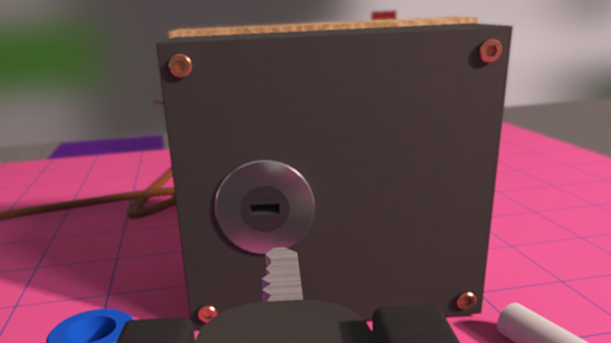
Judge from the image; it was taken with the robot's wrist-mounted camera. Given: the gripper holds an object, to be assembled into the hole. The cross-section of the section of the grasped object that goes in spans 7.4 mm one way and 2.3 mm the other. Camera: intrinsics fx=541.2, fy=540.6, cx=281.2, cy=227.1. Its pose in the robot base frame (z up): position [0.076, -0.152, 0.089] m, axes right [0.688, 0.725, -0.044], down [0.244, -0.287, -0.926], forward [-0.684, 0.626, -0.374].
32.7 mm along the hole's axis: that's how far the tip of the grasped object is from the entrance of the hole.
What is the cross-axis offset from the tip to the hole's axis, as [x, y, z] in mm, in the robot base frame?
[-2.2, -2.4, -1.9]
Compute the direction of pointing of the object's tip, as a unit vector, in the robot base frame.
[-0.74, 0.67, 0.00]
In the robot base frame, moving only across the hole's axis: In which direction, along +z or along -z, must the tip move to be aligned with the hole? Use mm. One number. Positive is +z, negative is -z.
-2
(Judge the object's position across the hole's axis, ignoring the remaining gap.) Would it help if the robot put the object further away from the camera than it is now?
Yes
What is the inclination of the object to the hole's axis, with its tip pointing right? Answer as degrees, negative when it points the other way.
0
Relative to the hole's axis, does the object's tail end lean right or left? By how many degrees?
0°
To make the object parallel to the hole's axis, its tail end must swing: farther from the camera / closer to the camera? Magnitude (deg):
0°
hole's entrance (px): (264, 209)
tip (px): (279, 252)
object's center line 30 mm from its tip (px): (283, 330)
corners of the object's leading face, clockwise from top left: (273, 247), (284, 247), (284, 257), (274, 257)
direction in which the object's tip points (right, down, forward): [-0.03, -0.38, 0.93]
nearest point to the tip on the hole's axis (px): (264, 261)
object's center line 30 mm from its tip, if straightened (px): (283, 329)
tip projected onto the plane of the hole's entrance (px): (276, 202)
